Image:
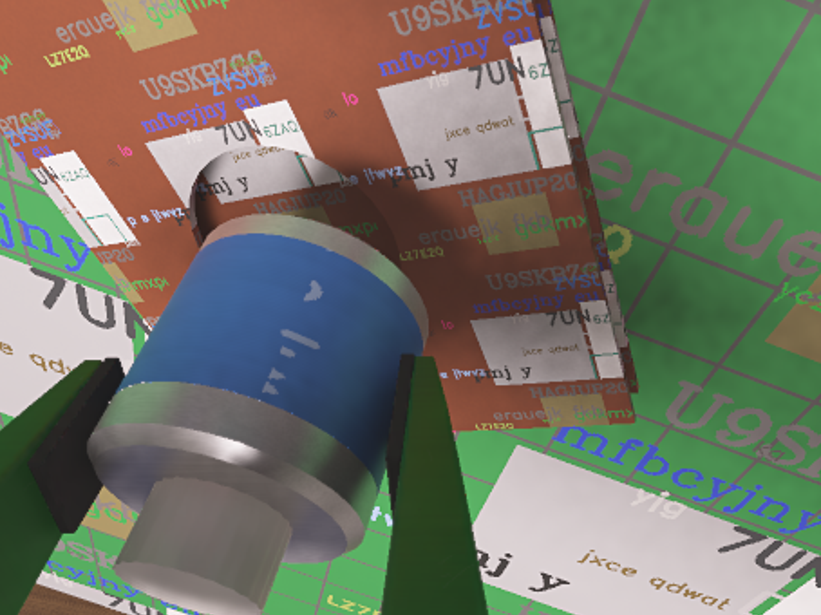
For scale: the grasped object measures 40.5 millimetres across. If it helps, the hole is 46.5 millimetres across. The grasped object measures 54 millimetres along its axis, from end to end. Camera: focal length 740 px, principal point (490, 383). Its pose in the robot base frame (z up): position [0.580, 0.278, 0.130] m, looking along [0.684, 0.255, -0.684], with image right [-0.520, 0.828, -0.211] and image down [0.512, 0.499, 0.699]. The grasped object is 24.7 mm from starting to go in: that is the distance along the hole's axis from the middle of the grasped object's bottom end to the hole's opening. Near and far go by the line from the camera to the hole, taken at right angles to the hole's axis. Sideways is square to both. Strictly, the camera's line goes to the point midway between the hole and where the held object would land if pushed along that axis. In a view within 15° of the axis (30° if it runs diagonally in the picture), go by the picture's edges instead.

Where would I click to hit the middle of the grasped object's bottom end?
(319, 294)
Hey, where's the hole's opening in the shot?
(295, 248)
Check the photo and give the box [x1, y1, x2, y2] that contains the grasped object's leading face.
[216, 215, 420, 358]
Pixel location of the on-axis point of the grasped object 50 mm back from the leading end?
(200, 565)
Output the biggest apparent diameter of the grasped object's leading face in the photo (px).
217 px
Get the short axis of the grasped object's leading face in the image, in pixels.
123 px
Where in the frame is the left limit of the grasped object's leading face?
(219, 242)
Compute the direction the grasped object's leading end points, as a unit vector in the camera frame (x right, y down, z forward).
[0.20, -0.81, 0.55]
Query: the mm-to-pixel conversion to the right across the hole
5.0
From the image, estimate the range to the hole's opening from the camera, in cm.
16.3 cm
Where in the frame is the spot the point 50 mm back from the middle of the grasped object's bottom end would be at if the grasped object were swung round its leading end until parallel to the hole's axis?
(175, 534)
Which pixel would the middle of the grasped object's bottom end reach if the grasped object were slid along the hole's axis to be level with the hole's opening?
(365, 217)
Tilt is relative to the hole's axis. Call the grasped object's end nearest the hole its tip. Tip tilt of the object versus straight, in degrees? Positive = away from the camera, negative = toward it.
-7.9°
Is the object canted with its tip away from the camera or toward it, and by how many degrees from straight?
Tip toward the camera, 7.9°
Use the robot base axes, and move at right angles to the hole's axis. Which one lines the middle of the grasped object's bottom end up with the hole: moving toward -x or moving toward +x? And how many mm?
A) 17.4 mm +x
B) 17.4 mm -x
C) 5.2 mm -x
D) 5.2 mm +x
A
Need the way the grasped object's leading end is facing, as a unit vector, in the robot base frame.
[-0.14, -0.10, -0.99]
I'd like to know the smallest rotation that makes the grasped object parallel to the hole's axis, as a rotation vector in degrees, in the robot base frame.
[6, -8, 0]
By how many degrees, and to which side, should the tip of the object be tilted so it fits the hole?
6.0° to the right
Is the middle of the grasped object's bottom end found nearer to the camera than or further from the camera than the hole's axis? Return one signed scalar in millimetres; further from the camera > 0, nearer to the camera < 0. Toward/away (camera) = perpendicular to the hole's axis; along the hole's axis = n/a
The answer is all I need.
-17.7
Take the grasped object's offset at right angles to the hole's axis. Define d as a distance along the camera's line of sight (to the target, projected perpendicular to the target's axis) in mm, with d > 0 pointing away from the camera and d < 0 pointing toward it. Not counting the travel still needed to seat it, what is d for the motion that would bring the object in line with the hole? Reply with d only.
17.7
